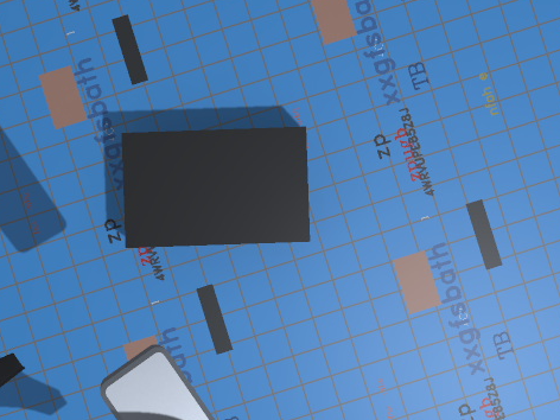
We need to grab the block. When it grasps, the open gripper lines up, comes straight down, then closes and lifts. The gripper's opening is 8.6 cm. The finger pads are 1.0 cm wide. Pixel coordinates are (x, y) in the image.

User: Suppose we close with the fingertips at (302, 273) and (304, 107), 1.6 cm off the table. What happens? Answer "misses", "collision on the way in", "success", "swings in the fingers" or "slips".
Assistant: success
